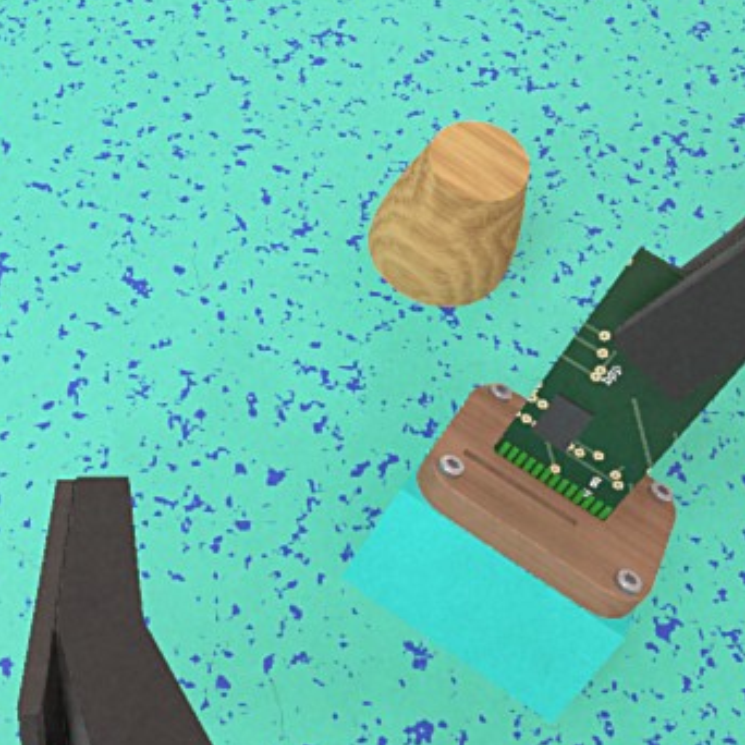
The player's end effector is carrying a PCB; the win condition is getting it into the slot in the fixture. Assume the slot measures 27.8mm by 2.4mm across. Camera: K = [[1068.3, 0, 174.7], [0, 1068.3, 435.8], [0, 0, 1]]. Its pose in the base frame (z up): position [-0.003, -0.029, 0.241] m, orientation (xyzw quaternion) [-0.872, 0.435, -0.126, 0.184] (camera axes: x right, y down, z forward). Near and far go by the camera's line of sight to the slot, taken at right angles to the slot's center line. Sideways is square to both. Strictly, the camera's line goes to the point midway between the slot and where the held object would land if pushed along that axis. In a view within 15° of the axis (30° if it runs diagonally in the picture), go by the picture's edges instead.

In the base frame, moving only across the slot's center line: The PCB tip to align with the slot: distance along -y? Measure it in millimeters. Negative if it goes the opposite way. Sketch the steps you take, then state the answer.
Move right ≈ -4.1 mm, along [-0.09, -1.00, 0.04]
Move to the far side ≈ -0.5 mm, along [0.91, -0.10, -0.40]
y: -4.1 × -1.0 + -0.5 × -0.1 = 4.1 mm
Answer: -4.1

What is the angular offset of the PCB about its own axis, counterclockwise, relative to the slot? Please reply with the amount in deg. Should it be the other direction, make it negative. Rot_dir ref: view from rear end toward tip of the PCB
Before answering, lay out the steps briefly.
Across its tip, its midline runs from x=492, y=448 to x=604, y=520
Matched to the slot, that would run from x=492, y=448 to x=604, y=520
So it's rolled about 0°
Answer: 0

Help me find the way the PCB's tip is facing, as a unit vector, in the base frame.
[-0.41, 0.00, -0.91]

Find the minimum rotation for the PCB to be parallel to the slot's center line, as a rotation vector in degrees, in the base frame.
[0, 0, 0]

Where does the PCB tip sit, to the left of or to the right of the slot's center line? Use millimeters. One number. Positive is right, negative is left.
+4.1

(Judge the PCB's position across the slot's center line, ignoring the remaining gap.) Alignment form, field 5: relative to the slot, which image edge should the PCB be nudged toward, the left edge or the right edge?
Left edge

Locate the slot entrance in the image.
x=519, y=487

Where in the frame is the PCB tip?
x=547, y=484

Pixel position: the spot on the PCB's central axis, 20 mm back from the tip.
x=600, y=418

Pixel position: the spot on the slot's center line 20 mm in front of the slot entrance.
x=569, y=423

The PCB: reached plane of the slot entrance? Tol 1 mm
No

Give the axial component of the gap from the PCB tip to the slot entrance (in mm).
4.5

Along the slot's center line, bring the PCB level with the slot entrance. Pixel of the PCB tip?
x=536, y=497

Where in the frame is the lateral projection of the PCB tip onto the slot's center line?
x=530, y=473
